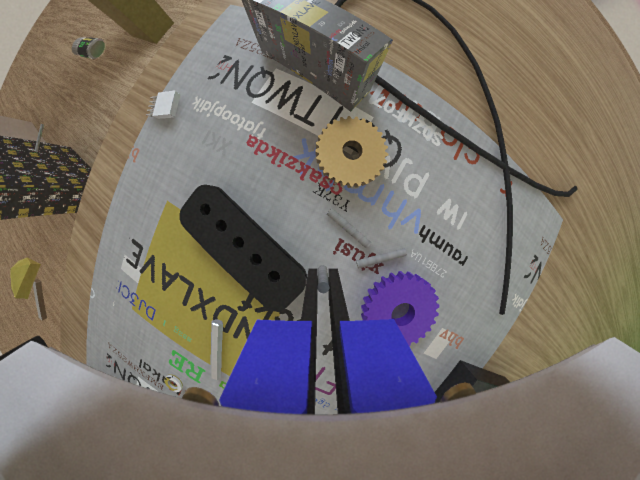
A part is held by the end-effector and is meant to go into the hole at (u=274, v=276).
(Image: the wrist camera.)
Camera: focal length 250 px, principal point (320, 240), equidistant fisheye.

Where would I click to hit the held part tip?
(322, 269)
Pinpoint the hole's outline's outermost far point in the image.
(272, 282)
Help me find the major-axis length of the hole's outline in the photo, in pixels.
12
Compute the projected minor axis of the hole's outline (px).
11
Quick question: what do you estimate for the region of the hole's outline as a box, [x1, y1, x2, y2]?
[268, 270, 280, 282]
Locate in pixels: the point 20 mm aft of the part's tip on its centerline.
(323, 279)
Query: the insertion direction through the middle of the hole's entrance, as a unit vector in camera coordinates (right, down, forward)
[0.00, -0.13, 0.99]
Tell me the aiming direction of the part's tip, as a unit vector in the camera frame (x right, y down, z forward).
[0.00, -0.13, 0.99]
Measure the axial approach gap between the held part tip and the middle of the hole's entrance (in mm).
3.4
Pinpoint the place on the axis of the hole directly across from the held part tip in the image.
(273, 278)
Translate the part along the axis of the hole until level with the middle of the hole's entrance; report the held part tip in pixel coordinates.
(322, 268)
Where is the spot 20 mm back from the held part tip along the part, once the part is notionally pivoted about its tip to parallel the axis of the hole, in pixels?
(323, 279)
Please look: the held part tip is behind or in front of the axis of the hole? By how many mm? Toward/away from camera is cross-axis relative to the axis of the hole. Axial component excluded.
14.1 mm in front
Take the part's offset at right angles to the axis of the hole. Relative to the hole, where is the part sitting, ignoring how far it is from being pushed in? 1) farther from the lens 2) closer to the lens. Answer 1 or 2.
2
